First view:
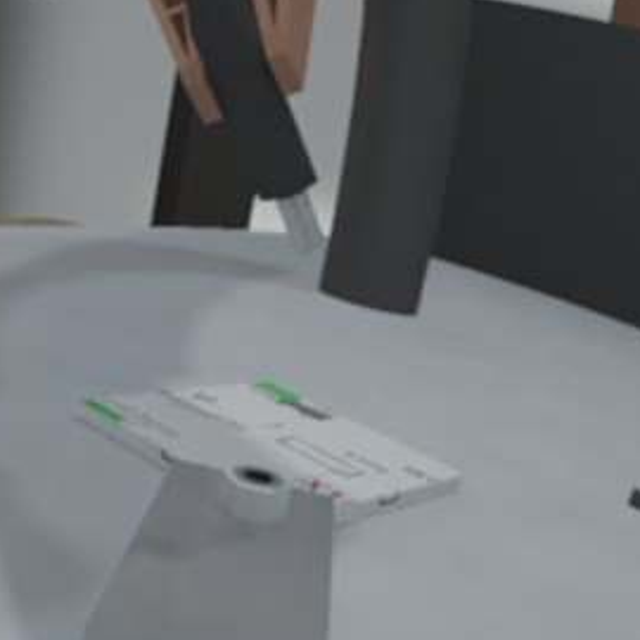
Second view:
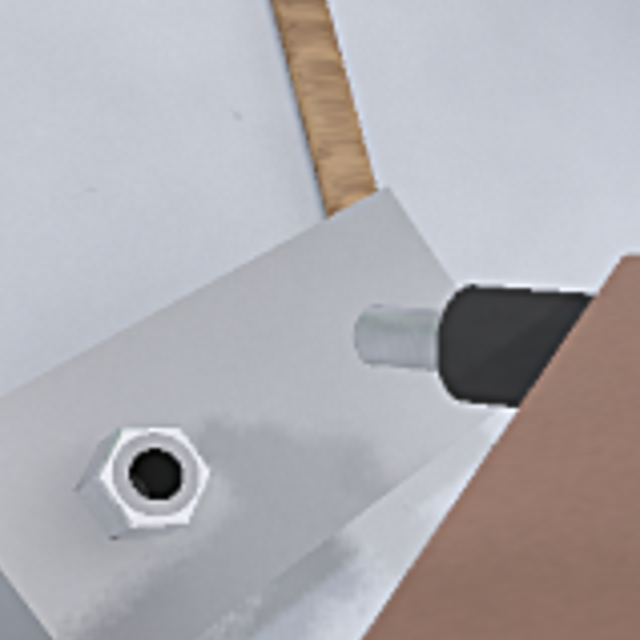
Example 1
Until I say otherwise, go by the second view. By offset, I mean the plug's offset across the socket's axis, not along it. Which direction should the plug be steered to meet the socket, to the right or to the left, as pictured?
It should be steered to the left.
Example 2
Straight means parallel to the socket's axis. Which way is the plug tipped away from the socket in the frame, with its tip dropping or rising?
rising
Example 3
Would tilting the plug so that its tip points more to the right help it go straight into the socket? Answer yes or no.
yes
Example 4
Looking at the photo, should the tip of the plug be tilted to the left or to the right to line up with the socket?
To the right.
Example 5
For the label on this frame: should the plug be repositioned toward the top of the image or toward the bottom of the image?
Bottom
